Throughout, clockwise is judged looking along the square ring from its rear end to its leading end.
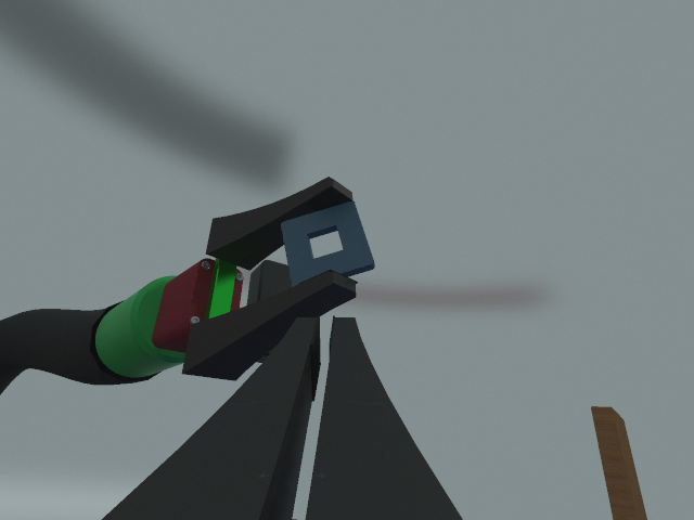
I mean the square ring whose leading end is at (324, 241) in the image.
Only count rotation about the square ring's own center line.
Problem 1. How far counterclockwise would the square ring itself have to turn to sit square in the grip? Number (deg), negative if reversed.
+13
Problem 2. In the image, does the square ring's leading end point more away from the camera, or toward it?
Toward
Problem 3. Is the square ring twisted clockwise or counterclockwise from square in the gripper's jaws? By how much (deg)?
Clockwise, 13°
